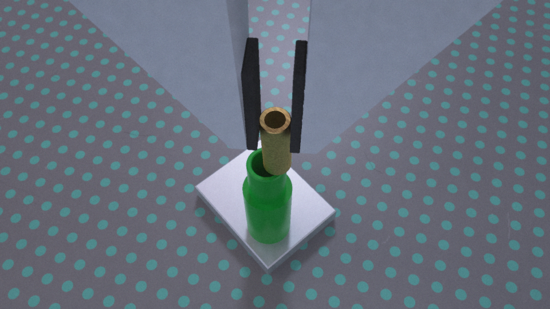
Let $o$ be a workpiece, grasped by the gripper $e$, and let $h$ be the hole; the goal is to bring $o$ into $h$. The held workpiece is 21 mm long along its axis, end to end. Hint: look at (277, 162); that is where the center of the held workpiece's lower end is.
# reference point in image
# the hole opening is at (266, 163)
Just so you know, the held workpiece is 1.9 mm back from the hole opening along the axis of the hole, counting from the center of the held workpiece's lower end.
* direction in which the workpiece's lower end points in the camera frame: [0.03, 0.50, 0.87]
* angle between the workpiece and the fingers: 5°

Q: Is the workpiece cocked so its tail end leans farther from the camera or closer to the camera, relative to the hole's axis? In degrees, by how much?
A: closer, 2°

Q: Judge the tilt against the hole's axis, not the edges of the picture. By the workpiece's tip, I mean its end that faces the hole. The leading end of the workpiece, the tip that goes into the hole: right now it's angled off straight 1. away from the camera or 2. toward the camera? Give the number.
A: 1
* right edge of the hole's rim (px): (281, 163)

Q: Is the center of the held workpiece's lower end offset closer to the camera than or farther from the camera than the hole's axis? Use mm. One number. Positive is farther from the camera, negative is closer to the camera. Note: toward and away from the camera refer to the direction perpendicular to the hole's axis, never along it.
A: -1.0
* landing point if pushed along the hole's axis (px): (277, 166)

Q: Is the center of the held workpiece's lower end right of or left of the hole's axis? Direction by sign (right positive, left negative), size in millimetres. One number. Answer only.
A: 3.1

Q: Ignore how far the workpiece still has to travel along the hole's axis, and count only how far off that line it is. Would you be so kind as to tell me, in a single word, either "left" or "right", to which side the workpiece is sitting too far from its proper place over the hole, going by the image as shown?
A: right

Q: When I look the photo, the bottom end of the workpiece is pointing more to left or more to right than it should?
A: right

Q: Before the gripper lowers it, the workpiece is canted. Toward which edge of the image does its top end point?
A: Left
